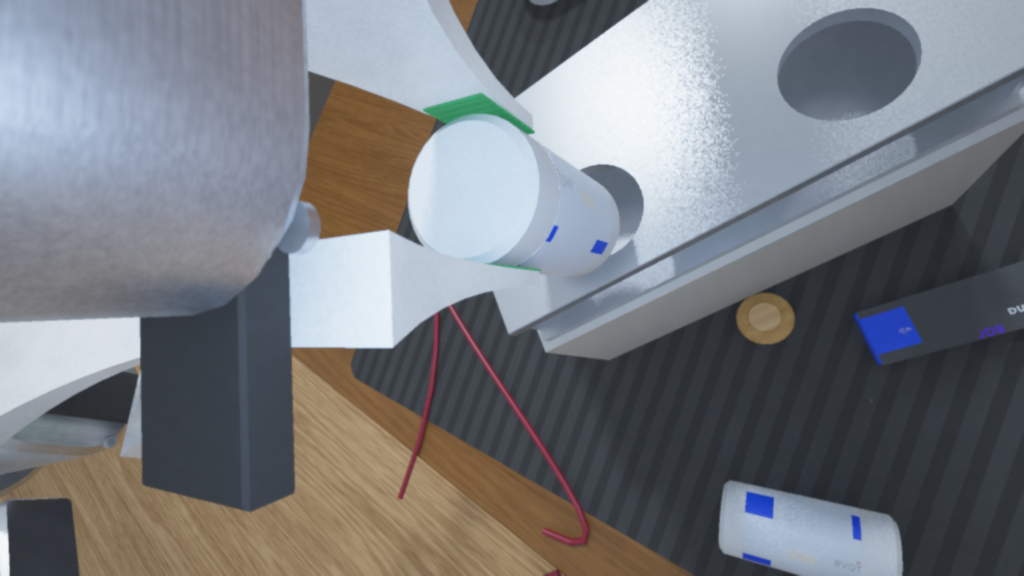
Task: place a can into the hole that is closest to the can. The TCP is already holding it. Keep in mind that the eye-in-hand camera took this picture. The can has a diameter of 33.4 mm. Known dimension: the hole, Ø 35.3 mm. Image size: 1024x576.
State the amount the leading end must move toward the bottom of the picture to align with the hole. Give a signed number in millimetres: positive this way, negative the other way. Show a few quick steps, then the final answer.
Leading end at (572, 227), hole at (594, 211)
Gap along the axis ≈ 11.3 mm
Pushed straight in, it lands at (583, 236)
Its miss has a component of 23.3 px toward the bottom of the picture
Scale that way ≈ 2.68 px/mm
Offset = 23.3 / 2.68 = 8.7 mm
Answer: -8.7

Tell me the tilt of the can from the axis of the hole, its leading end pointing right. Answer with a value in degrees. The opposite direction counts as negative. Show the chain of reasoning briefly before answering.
Leading end at (572, 227)
50 mm back along its center line: (502, 202)
If it were straight, that would be at (498, 172)
The difference has a component of 2.4 px right
At about 3.6 px/mm, that's 2.4 / 3.6 = 0.7 mm
Its tail end leans asin(0.7 / 50) = 1° that way, so its leading end points left
Answer: -1

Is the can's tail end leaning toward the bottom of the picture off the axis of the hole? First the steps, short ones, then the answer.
Leading end at (572, 227)
50 mm back along its center line: (502, 202)
If it were straight, that would be at (498, 172)
The difference has a component of 30.0 px toward the bottom of the picture
At about 3.82 px/mm, that's 30.0 / 3.82 = 7.9 mm
Its tail end leans asin(7.9 / 50) = 9° that way, so its leading end points toward the top of the picture
Answer: Yes

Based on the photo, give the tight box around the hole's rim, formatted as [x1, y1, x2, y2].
[549, 163, 643, 258]

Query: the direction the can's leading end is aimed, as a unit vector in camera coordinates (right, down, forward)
[0.46, 0.01, 0.89]

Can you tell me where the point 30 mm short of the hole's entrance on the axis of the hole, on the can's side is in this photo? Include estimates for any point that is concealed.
(562, 181)

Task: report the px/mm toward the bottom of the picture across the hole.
2.7

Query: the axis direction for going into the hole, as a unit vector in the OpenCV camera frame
[0.47, 0.17, 0.87]

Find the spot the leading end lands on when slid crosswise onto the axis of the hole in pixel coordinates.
(583, 200)
